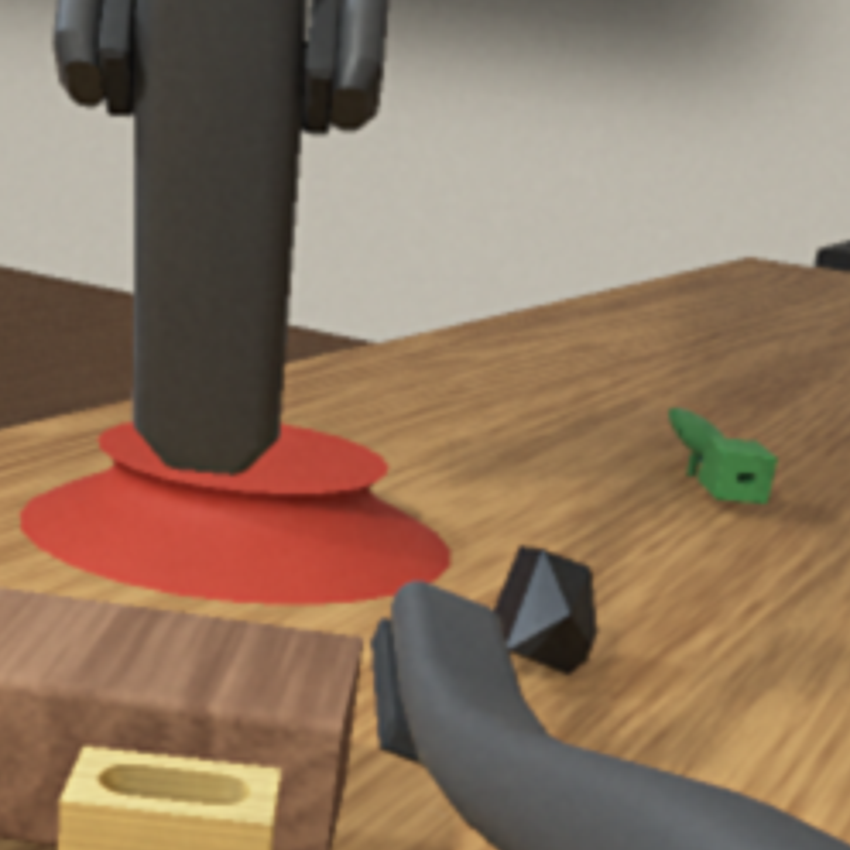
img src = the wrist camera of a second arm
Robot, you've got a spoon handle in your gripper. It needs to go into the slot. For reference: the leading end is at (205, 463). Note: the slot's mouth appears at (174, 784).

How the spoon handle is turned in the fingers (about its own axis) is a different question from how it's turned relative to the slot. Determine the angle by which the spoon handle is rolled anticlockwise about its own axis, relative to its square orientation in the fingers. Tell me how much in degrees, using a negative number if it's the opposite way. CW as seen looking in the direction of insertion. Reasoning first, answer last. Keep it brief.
Across its leading end, its midline runs from (162, 458) to (248, 467)
Square in the fingers, that would run from (162, 459) to (248, 467)
So it's rolled about 2° clockwise
So: -2
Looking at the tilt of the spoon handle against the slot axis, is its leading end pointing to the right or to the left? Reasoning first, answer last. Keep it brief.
Leading end at (205, 463)
30 mm back along its center line: (216, 169)
If it were straight, that would be at (228, 149)
The difference has a component of 10.5 px to the left
At about 10.91 px/mm, that's 10.5 / 10.91 = 1.0 mm
Its back end leans asin(1.0 / 30) = 2° that way, so its leading end points to the right
So: right
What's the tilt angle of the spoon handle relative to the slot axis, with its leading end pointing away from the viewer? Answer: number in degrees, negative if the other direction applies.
16
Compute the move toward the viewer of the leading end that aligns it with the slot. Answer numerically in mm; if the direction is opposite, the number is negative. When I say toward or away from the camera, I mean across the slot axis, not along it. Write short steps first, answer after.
Leading end at (205, 463), slot at (174, 784)
Gap along the axis ≈ 34.0 mm
Pushed straight in, it lands at (183, 761)
Its miss has a component of 23.0 px away from the viewer
Scale that way ≈ 3.92 px/mm
Offset = 23.0 / 3.92 = 5.9 mm
So: 5.9
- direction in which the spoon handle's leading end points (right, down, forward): [-0.08, 0.74, 0.67]
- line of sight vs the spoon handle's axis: 60°
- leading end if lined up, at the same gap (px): (196, 477)
